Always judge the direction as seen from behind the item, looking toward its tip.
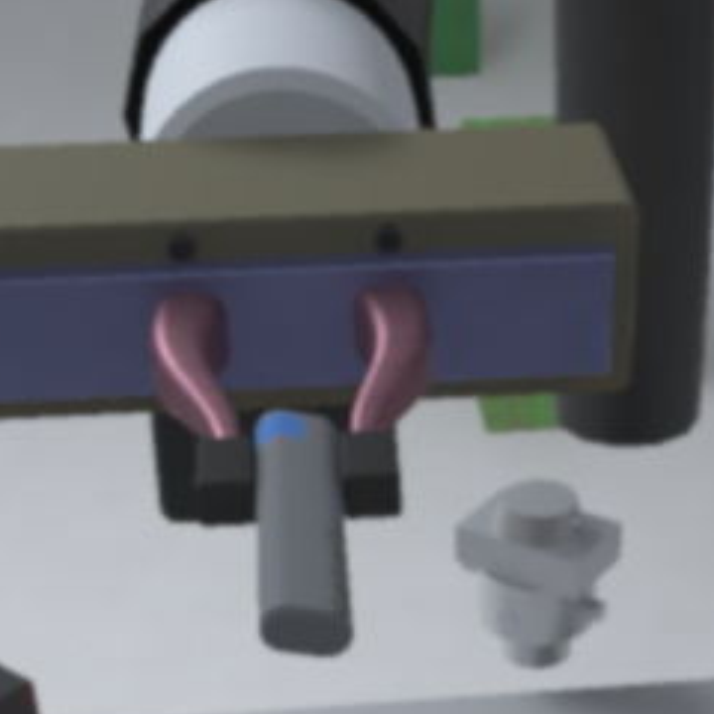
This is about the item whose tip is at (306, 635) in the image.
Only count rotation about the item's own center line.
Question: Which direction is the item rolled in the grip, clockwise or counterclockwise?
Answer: Counterclockwise

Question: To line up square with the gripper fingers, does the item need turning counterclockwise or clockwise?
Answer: Clockwise
